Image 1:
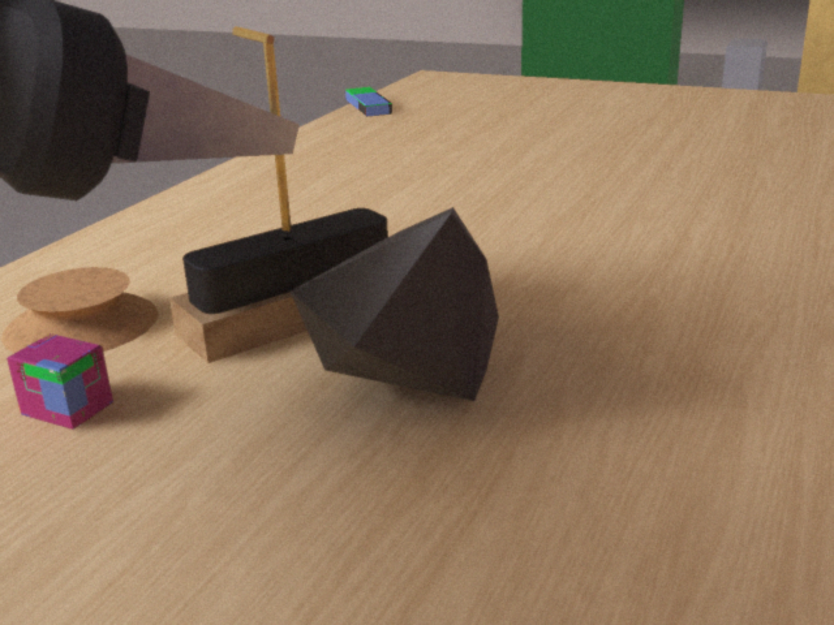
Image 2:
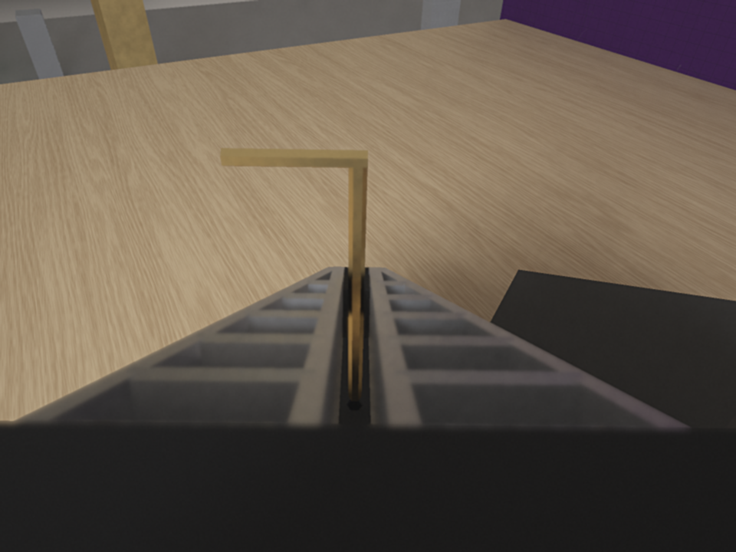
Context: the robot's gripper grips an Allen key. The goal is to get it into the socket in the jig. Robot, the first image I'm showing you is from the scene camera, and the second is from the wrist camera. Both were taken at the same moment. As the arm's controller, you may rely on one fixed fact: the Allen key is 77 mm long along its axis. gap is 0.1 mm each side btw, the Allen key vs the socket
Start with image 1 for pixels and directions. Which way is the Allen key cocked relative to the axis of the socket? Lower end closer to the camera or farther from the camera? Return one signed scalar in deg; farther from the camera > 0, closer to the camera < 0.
0
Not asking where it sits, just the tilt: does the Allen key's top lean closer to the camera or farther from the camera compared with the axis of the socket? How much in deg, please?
0 degrees
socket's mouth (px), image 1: (287,238)
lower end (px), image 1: (286,229)
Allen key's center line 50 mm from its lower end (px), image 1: (274,107)
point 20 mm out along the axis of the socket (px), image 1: (283,191)
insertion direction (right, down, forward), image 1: [0.03, 0.90, 0.43]
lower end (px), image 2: (355,396)
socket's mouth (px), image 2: (354,404)
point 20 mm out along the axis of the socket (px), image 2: (355,359)
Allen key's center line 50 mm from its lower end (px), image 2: (356,262)
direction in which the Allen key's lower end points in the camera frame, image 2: [-0.02, 0.77, 0.63]
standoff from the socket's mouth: 3.6 mm
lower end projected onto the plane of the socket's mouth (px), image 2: (354,404)
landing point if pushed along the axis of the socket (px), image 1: (287,238)
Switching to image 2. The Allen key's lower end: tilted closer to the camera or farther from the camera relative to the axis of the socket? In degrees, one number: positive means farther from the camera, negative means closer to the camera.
0
